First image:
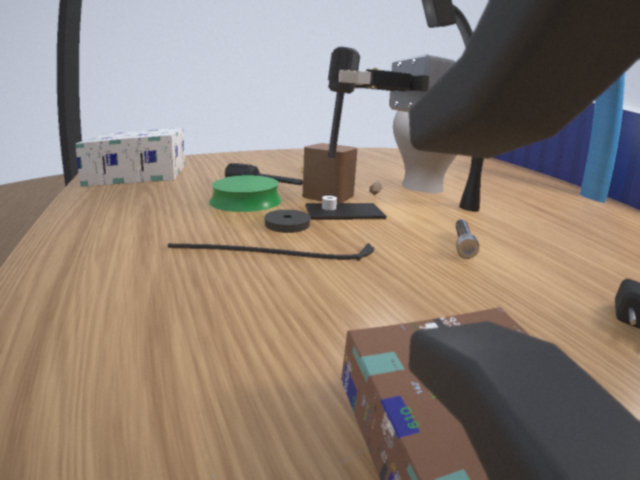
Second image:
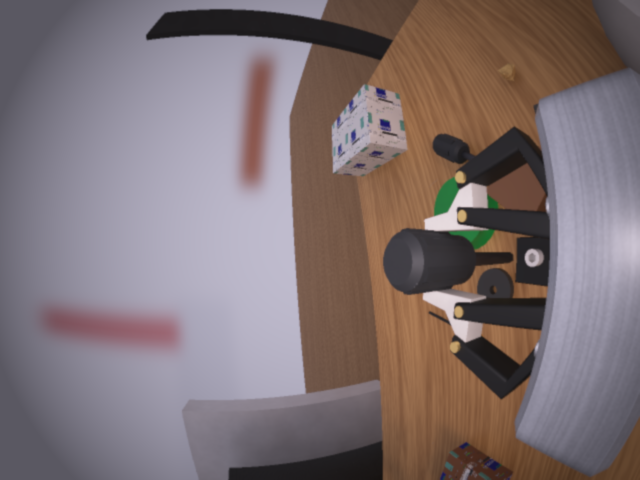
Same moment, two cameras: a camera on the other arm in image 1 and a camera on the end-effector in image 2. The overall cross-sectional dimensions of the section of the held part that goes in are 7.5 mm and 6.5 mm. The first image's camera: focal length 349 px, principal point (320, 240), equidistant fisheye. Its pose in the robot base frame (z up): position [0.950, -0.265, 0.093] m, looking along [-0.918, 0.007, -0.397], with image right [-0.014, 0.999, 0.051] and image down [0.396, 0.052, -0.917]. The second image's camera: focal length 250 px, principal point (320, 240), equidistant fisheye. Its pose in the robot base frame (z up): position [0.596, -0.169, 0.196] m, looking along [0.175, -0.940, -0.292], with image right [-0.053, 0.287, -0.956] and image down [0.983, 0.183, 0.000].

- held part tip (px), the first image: (331, 157)
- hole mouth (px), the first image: (329, 197)
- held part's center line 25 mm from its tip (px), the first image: (335, 131)
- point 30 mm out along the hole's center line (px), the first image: (331, 167)
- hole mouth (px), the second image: (532, 257)
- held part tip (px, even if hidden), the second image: (509, 257)
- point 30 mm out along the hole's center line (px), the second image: (515, 260)
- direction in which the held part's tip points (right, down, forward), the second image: [0.93, 0.03, 0.37]
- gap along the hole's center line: 39 mm
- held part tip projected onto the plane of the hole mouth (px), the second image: (531, 255)
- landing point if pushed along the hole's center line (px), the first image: (328, 197)
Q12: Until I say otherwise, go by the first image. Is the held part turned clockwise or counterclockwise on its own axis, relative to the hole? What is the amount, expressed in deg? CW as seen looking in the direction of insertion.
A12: Hard to tell from this view: probably between 13° clockwise and 16° counterclockwise. A closer look or another angle would help.
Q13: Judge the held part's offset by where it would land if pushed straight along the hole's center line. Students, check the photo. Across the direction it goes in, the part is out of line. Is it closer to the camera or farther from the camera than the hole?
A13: Farther
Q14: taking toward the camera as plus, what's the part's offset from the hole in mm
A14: -2 mm
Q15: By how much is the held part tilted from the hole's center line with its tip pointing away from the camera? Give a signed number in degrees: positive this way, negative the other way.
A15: -3
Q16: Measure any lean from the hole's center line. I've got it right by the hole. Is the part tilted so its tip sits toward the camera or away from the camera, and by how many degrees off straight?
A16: Tip toward the camera, 3°
